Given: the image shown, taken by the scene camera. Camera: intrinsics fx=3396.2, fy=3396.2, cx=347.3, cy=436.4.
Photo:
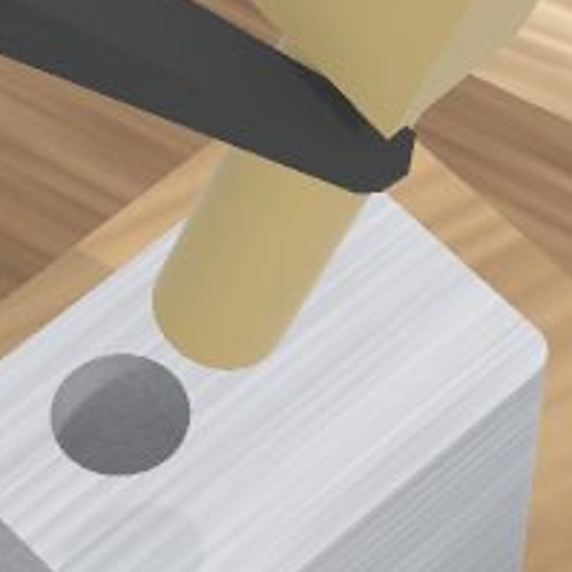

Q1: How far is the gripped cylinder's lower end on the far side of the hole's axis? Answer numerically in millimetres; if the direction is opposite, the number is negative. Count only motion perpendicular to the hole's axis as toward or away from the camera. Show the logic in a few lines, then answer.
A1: Tip at (219, 307), hole at (120, 414)
Gap along the axis ≈ 21.8 mm
Pushed straight in, it lands at (225, 430)
Its miss has a component of 23.8 px toward the camera
Scale that way ≈ 9.56 px/mm
Offset = 23.8 / 9.56 = 2.5 mm
Final answer: -2.5
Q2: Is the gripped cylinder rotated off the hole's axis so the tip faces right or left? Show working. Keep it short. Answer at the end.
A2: Tip at (219, 307)
30 mm back along its center line: (315, 138)
If it were straight, that would be at (211, 107)
The difference has a component of 102.3 px right
At about 12.85 px/mm, that's 102.3 / 12.85 = 8.0 mm
Its upper end leans asin(8.0 / 30) = 15° that way, so its tip points left
Final answer: left
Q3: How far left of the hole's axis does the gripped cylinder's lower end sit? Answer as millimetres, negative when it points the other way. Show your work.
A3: Tip at (219, 307), hole at (120, 414)
Gap along the axis ≈ 21.8 mm
Pushed straight in, it lands at (225, 430)
Its miss has a component of 103.7 px right
Scale that way ≈ 10.98 px/mm
Offset = 103.7 / 10.98 = 9.4 mm
Final answer: -9.4
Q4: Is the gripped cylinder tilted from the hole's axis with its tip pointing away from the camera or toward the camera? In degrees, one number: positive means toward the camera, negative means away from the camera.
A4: -5
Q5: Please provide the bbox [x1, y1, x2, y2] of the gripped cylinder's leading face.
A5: [152, 244, 286, 370]
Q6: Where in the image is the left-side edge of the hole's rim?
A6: (50, 419)
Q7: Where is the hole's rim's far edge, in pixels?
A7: (116, 354)
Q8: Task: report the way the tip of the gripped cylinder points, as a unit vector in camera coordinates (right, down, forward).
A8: [-0.28, 0.41, 0.87]
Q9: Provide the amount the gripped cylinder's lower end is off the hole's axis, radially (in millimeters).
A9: 9.8 mm
